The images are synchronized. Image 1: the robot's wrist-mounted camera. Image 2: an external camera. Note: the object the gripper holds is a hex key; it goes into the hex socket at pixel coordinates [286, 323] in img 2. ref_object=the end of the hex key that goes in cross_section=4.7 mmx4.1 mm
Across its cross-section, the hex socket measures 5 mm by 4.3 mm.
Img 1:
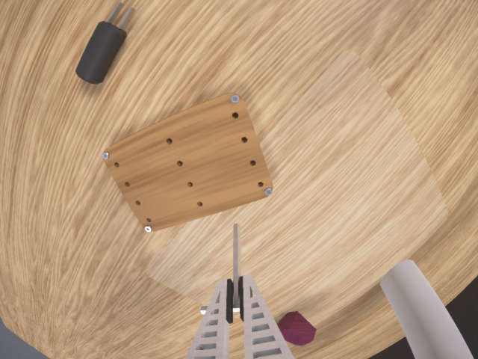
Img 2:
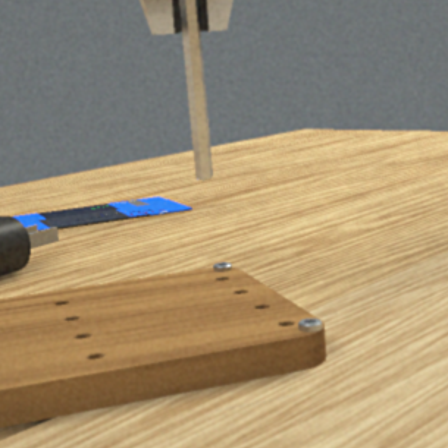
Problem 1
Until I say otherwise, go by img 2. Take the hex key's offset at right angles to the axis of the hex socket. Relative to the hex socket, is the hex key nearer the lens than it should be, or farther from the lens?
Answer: Nearer
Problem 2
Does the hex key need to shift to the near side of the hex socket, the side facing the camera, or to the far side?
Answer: far
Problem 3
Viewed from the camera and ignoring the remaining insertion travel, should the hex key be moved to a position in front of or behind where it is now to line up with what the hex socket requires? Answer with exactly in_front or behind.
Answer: behind
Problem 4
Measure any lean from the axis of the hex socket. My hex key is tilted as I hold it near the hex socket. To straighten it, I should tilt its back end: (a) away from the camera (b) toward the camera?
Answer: a
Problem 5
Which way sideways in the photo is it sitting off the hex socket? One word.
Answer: left
